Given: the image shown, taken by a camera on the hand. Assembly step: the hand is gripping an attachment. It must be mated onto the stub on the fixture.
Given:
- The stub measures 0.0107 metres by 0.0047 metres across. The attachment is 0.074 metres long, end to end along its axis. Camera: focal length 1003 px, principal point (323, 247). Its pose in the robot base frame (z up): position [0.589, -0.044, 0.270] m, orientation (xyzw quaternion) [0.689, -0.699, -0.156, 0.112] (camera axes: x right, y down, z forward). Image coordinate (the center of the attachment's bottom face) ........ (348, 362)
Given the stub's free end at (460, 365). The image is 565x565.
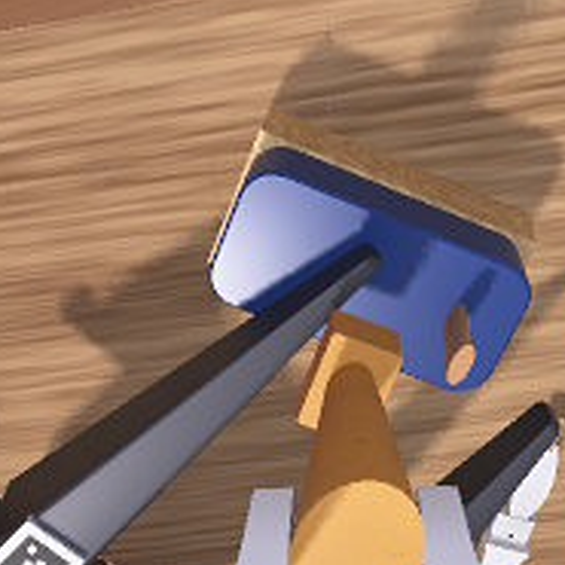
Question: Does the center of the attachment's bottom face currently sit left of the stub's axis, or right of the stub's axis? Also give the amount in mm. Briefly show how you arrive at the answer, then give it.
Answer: Leading end at (348, 362), stub at (460, 365)
Gap along the axis ≈ 7.9 mm
Pushed straight on, it lands at (350, 345)
Its miss has a component of 109.9 px left
Scale that way ≈ 4.44 px/mm
Offset = 109.9 / 4.44 = 24.8 mm
So: 24.8 mm left
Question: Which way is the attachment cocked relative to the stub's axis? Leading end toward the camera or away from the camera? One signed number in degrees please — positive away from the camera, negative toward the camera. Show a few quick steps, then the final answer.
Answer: Leading end at (348, 362)
50 mm back along its center line: (353, 475)
If it were straight, that would be at (338, 501)
The difference has a component of 24.5 px toward the camera
At about 4.9 px/mm, that's 24.5 / 4.9 = 5.0 mm
Its tail end leans asin(5.0 / 50) = 6° that way, so its leading end points away from the camera
So: 6
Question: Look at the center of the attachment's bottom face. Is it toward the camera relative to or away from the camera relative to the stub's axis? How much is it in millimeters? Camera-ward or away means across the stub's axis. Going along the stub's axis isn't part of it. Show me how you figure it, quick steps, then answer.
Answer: Leading end at (348, 362), stub at (460, 365)
Gap along the axis ≈ 7.9 mm
Pushed straight on, it lands at (350, 345)
Its miss has a component of 22.6 px toward the camera
Scale that way ≈ 3.93 px/mm
Offset = 22.6 / 3.93 = 5.8 mm
So: 5.8 mm toward
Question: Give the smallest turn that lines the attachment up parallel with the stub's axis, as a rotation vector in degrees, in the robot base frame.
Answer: [-3, -6, 0]
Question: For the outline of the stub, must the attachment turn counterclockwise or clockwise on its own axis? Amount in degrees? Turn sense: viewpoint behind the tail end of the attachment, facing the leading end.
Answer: 2° clockwise
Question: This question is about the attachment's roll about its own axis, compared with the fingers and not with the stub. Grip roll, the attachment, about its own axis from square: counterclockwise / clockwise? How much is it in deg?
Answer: 22° clockwise
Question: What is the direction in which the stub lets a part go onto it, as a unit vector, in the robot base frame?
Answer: [0.00, 0.00, -1.00]
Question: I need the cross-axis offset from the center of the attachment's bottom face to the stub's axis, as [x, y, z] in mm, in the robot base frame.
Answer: [-4.8, -25.0, 0.0]
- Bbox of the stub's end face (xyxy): [447, 345, 474, 384]
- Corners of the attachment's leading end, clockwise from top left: (333, 307), (399, 331), (363, 415), (299, 392)
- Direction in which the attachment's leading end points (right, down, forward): [0.01, -0.27, 0.96]
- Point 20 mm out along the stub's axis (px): (467, 411)
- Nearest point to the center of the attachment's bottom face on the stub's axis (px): (463, 382)
